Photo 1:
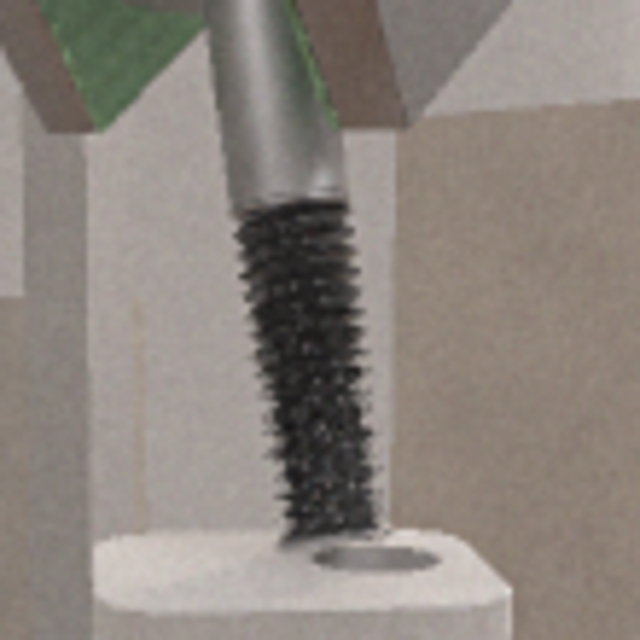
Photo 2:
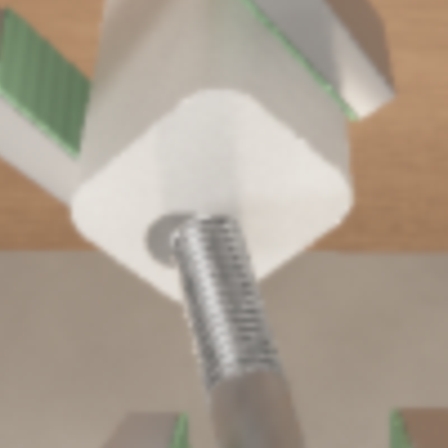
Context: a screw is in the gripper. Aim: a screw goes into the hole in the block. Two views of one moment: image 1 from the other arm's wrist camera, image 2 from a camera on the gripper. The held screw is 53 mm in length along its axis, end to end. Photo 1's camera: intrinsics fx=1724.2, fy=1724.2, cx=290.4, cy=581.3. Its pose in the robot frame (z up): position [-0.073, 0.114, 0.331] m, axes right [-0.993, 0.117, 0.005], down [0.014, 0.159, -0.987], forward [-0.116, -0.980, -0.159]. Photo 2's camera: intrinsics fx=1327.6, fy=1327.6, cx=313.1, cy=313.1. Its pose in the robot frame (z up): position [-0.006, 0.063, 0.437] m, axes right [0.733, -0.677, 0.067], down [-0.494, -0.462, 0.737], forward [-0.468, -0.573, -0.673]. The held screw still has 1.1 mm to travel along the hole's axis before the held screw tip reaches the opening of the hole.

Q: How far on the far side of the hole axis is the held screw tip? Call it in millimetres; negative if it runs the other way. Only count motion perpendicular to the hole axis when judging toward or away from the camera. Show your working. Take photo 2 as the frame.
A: Photo 2: tip at (206, 239), hole at (184, 242)
Photo 1: tip at (335, 542), hole at (376, 558)
Let g be the gap along the axis, d the offset away from photo 2's camera, and s the offset to the right in photo 2
s ≈ 2.9 mm
In photo 2 it looks -0.5 mm out along the axis: 0.66 g + 0.75 d - 0.01 s = -0.5
In photo 1 it looks 1.2 mm out along the axis: 0.98 g + 0.17 d + 0.14 s = 1.2
Solving: g = 1.1 mm, d = -1.6 mm
=> -1.6
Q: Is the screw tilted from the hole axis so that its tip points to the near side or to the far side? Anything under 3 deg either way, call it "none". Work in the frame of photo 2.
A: none
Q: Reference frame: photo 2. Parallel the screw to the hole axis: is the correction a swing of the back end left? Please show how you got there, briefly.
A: Tip at (206, 239)
30 mm back along its center line: (253, 416)
If it were straight, that would be at (197, 412)
The difference has a component of 57.0 px right
At about 8.69 px/mm, that's 57.0 / 8.69 = 6.6 mm
Its back end leans asin(6.6 / 30) = 13° that way, so its tip points left
=> yes
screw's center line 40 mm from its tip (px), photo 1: (269, 41)
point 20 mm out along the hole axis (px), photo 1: (381, 307)
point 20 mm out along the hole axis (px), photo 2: (176, 350)
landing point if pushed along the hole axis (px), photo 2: (206, 234)
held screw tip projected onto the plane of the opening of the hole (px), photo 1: (335, 556)
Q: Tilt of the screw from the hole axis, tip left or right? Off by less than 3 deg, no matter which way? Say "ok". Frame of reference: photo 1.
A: right
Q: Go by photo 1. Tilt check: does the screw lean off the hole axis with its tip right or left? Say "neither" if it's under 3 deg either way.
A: right
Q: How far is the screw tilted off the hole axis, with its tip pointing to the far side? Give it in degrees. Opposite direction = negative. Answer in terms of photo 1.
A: -10
